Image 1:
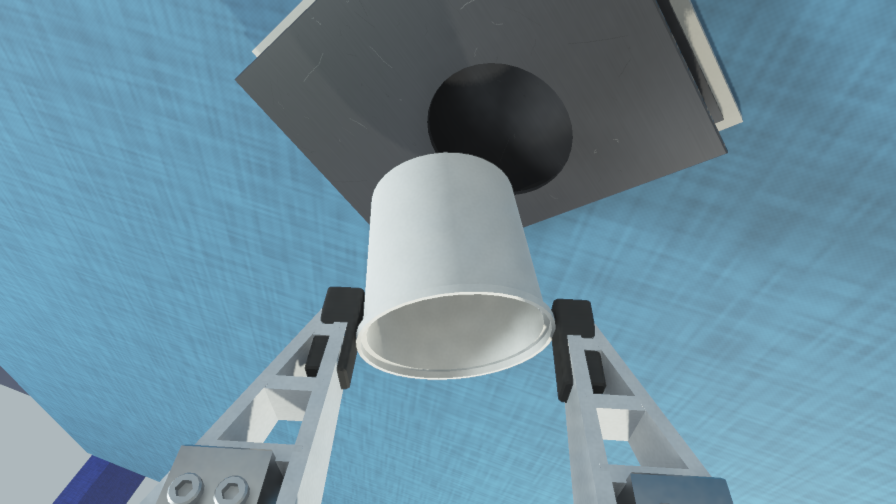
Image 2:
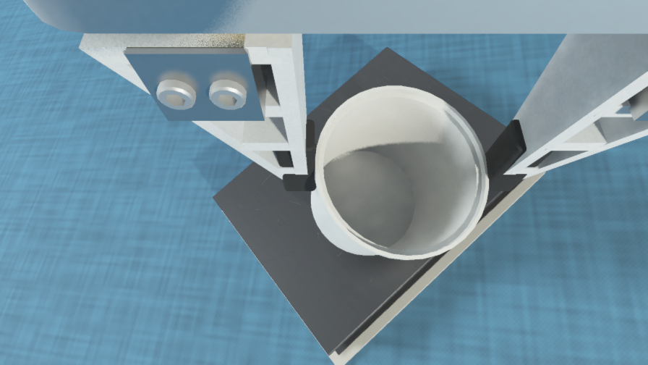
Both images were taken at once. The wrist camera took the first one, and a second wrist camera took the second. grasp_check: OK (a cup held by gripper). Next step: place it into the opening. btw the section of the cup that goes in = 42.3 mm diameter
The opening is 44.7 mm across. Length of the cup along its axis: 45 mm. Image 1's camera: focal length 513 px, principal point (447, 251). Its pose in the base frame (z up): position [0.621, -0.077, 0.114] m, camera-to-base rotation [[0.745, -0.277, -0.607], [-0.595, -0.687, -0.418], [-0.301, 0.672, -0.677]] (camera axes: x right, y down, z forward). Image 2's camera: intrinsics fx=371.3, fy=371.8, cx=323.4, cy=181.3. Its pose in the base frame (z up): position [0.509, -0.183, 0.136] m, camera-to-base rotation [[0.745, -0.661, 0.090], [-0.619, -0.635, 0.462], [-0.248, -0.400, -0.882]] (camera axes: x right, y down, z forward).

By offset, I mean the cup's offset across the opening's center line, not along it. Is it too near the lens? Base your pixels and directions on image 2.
Yes
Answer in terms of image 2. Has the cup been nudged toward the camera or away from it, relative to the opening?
Toward it
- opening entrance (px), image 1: (497, 135)
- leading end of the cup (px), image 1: (442, 204)
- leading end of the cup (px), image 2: (364, 200)
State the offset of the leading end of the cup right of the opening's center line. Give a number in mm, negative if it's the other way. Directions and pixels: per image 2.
-13.7
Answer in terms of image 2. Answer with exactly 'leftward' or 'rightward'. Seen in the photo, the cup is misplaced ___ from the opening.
leftward
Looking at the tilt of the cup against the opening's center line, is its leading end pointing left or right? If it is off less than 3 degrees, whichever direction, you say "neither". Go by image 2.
left
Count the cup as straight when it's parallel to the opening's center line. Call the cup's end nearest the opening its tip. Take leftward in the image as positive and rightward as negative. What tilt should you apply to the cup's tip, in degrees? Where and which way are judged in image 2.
-19°
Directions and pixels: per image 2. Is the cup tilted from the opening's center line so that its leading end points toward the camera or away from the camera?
away
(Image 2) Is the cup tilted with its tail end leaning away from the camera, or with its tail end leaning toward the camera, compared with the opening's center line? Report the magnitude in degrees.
toward, 15 degrees
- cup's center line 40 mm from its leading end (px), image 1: (454, 323)
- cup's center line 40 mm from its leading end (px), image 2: (398, 172)
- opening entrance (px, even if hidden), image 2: (393, 182)
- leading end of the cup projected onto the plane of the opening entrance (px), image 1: (460, 168)
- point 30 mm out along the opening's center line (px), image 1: (470, 194)
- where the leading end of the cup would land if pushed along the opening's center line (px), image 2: (371, 216)
